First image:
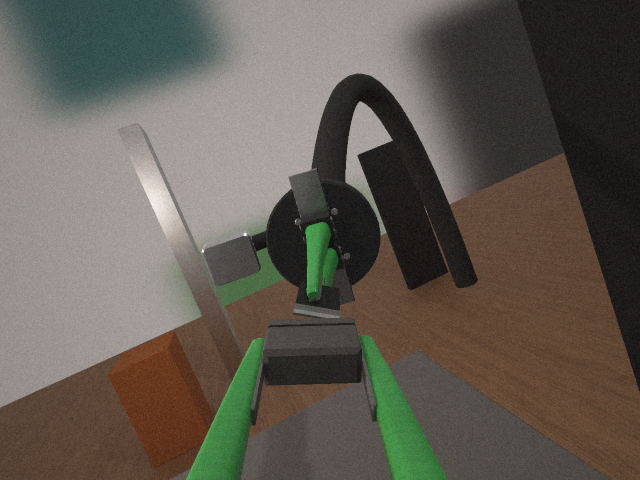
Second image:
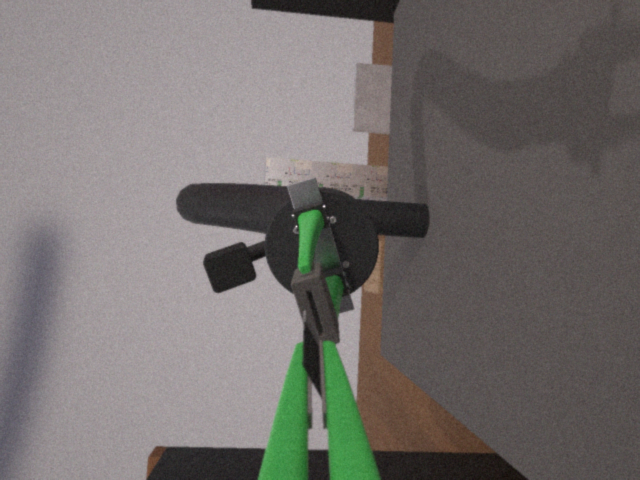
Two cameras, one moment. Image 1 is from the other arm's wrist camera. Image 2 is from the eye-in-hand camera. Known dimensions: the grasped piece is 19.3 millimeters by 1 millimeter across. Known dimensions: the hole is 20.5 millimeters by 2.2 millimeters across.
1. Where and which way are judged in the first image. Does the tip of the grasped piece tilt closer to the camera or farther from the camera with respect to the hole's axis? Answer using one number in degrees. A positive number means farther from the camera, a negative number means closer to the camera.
-2
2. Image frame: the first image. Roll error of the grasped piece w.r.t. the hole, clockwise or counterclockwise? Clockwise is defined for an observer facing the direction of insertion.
Counterclockwise
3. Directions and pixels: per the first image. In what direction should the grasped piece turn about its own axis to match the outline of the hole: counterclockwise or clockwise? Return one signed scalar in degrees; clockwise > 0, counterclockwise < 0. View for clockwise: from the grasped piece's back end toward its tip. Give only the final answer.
10
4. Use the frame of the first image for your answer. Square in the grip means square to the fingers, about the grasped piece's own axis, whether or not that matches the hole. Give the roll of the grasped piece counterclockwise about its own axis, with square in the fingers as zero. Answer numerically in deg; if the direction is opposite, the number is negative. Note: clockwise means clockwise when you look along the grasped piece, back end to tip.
26
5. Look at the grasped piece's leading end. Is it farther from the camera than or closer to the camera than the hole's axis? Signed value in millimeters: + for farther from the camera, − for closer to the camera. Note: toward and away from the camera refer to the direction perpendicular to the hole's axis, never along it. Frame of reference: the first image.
0.0
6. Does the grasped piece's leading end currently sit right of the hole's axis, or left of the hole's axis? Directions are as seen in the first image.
Right
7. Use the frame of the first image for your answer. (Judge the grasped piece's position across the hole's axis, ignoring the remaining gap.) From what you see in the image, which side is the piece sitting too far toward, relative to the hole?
The right
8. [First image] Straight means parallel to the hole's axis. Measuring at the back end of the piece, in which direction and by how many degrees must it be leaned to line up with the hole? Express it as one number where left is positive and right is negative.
+3°
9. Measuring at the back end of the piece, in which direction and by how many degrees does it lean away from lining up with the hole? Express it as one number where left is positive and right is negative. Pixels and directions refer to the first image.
-3°
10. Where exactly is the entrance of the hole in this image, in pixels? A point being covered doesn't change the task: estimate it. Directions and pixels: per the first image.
[312, 334]
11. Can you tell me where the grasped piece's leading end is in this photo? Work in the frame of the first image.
[316, 317]
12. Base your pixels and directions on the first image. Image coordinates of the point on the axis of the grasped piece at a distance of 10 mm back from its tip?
[317, 308]
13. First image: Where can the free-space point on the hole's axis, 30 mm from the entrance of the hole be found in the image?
[311, 302]
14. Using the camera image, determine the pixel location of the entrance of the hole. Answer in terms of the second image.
[315, 313]
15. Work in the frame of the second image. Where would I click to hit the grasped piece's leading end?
[315, 331]
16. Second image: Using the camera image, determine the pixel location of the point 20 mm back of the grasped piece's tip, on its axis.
[316, 357]
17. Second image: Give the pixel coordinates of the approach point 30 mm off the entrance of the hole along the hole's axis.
[313, 343]
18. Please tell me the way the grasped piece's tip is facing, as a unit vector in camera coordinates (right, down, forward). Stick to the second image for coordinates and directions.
[-0.02, -0.22, 0.97]
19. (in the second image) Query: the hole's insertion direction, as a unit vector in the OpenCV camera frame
[0.02, -0.18, 0.98]
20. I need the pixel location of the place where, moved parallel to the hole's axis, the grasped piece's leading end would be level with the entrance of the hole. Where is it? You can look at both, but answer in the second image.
[316, 317]
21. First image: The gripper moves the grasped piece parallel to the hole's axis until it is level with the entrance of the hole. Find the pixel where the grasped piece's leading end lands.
[317, 333]
